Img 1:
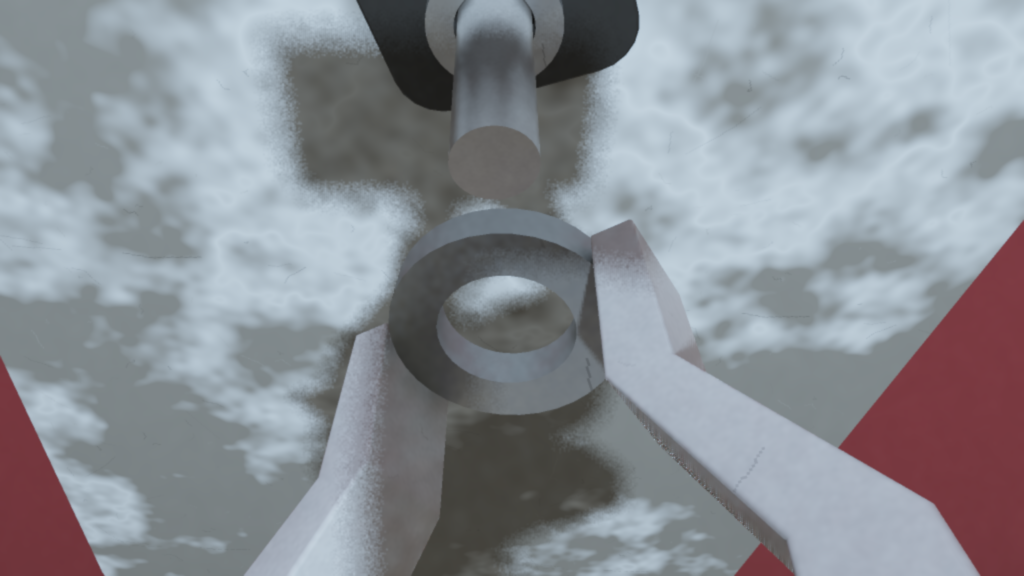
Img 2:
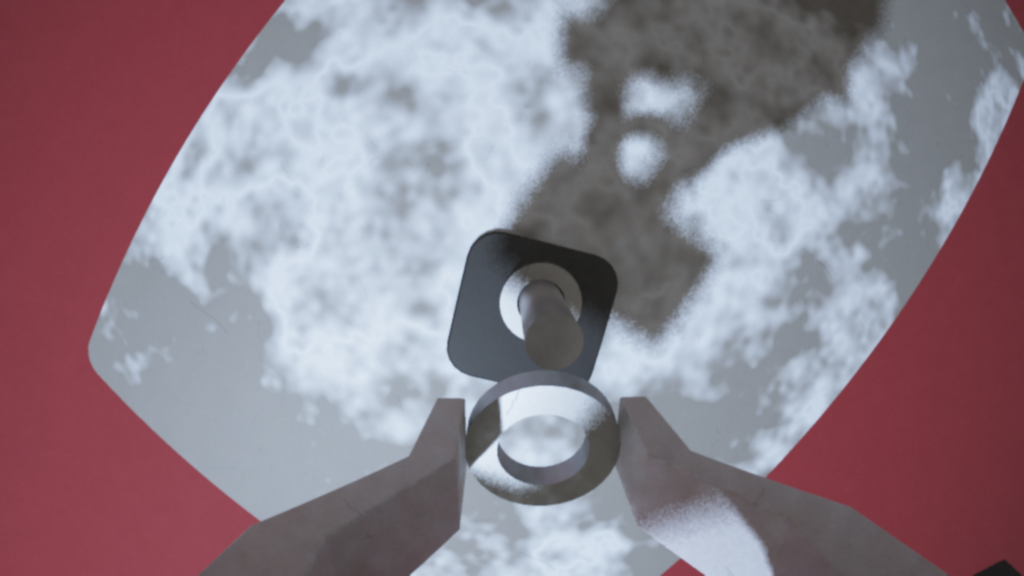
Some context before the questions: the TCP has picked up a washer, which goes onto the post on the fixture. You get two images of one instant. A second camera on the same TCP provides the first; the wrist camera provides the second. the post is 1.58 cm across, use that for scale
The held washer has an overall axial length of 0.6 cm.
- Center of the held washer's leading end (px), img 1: (509, 303)
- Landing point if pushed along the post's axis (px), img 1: (506, 121)
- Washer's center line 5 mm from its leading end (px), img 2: (543, 449)
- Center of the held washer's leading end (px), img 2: (541, 433)
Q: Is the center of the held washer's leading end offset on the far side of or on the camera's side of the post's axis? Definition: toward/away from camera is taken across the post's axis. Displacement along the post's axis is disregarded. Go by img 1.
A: Camera's side
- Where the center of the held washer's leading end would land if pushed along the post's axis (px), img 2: (530, 364)
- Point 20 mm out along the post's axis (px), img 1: (494, 245)
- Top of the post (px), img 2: (554, 342)
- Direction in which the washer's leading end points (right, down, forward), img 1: [0.05, -0.61, 0.79]
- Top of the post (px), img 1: (494, 164)
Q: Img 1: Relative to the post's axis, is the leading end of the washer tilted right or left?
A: Right
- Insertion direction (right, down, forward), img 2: [-0.02, -0.19, 0.98]
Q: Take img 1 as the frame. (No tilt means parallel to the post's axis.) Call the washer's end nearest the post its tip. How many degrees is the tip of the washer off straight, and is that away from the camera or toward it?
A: 9°, away from the camera
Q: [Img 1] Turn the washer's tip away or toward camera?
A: toward
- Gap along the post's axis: 40.1 mm
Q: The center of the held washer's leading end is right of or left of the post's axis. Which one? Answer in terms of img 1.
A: Right
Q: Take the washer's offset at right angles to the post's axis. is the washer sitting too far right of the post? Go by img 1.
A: yes
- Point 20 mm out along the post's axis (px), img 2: (562, 367)
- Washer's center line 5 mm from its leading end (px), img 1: (506, 328)
